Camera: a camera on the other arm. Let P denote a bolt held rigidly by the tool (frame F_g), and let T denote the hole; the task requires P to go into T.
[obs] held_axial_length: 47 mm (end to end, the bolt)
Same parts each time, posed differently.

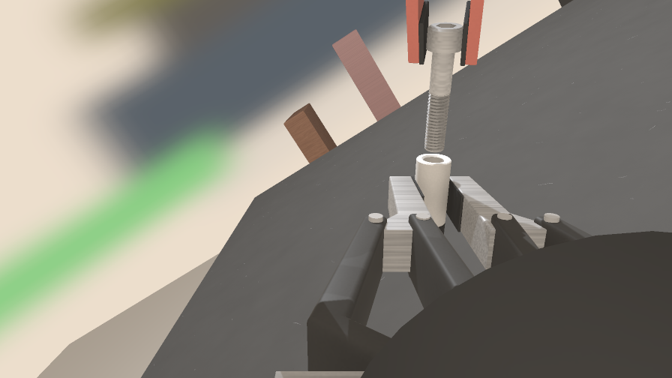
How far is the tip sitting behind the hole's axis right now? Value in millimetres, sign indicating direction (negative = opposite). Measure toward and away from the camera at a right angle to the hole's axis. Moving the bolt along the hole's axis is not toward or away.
-4.6
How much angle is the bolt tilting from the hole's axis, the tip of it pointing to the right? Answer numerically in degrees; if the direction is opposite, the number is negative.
-1
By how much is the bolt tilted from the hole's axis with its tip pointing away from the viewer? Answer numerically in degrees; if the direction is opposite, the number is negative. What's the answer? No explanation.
+9
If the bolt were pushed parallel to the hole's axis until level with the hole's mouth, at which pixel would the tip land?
(432, 162)

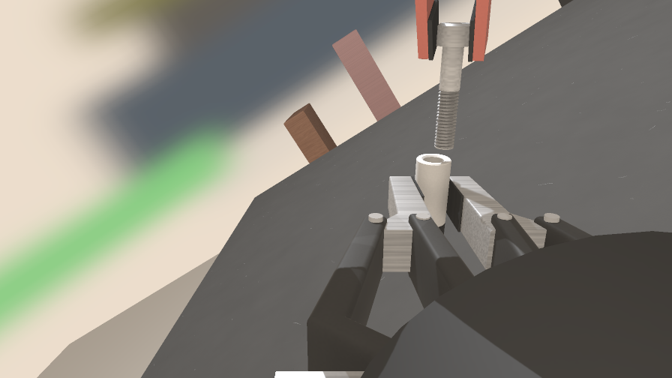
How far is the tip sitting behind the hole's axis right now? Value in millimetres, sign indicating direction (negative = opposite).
-1.6
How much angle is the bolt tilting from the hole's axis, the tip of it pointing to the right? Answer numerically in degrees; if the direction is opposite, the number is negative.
0
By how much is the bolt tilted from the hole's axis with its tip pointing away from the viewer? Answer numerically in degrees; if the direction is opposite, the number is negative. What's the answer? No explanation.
0
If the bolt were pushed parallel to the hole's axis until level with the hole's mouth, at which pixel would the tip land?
(442, 160)

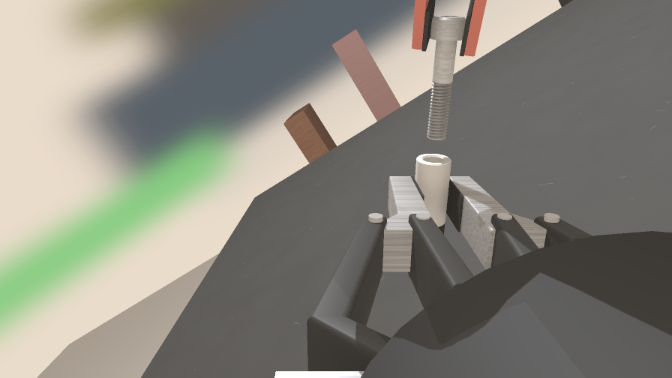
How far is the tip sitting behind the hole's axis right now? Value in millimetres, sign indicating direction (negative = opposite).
+4.4
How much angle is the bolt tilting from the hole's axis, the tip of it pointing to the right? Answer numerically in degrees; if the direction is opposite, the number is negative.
-1
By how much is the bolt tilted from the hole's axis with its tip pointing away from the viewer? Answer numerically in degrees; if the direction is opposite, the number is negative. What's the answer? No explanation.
+2
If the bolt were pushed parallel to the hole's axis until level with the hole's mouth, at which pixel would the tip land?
(434, 155)

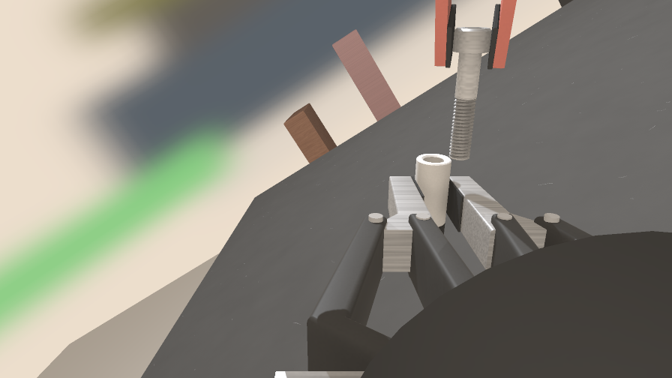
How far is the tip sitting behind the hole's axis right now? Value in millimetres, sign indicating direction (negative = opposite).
-9.4
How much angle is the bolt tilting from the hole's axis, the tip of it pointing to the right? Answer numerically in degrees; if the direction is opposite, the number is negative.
0
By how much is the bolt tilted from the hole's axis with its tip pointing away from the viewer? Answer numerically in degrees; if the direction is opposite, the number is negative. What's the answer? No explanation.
0
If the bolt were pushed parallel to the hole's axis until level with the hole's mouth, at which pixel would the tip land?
(457, 168)

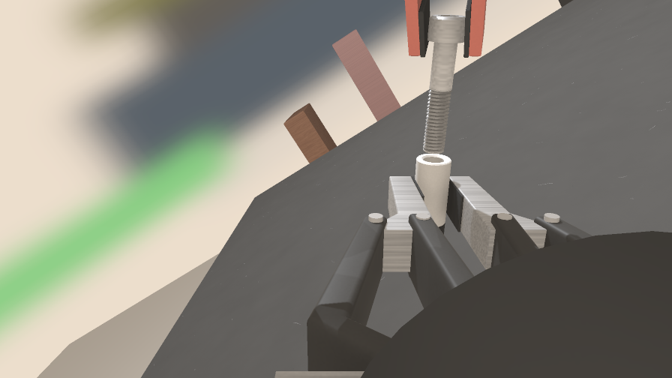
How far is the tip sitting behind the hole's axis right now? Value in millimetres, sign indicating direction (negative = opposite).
-16.3
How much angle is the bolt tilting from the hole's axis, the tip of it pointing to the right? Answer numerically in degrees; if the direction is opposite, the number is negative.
-2
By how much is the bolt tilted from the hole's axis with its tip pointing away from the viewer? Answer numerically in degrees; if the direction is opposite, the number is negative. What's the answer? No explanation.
+2
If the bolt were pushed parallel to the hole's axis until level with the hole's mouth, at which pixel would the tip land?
(431, 172)

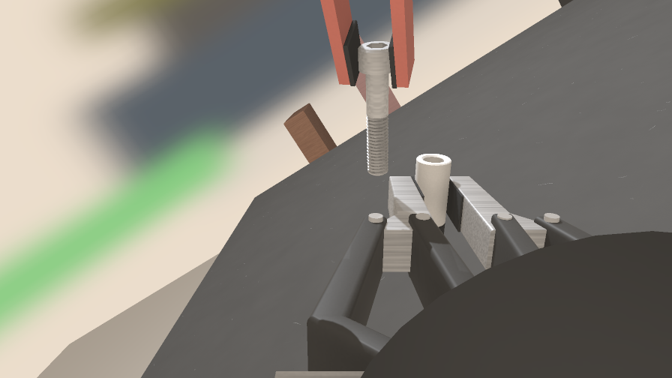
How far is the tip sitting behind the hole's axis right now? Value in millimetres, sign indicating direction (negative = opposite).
-19.5
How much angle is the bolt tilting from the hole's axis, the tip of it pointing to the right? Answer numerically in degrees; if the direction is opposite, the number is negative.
+1
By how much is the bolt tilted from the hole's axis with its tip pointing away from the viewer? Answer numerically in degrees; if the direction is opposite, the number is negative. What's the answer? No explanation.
+9
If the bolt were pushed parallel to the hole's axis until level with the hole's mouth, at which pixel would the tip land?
(377, 172)

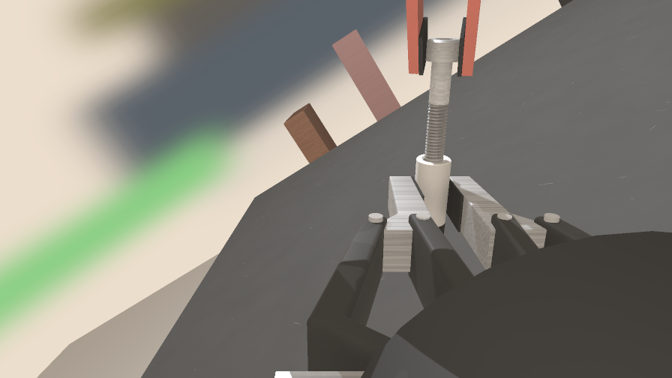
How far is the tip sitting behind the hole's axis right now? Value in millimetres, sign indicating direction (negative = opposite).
0.0
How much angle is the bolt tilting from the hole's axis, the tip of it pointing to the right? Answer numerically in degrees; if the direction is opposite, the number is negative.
0
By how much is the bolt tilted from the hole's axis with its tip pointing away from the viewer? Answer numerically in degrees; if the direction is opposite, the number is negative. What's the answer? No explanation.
0
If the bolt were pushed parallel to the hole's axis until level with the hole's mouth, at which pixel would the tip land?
(433, 158)

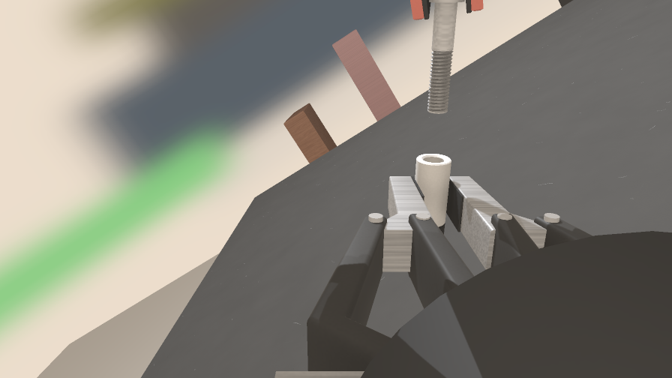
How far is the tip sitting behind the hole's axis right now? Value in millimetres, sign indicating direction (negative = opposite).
-3.7
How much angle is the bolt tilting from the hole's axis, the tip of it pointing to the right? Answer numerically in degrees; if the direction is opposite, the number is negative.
0
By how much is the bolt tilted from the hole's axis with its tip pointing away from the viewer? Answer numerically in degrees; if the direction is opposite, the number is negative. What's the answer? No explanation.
+2
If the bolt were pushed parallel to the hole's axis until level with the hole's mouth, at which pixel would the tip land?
(433, 161)
